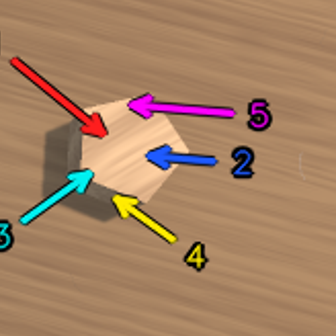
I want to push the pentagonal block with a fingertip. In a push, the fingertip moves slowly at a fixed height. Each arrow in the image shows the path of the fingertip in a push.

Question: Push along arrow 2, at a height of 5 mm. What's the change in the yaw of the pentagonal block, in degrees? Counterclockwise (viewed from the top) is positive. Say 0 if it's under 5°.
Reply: 0
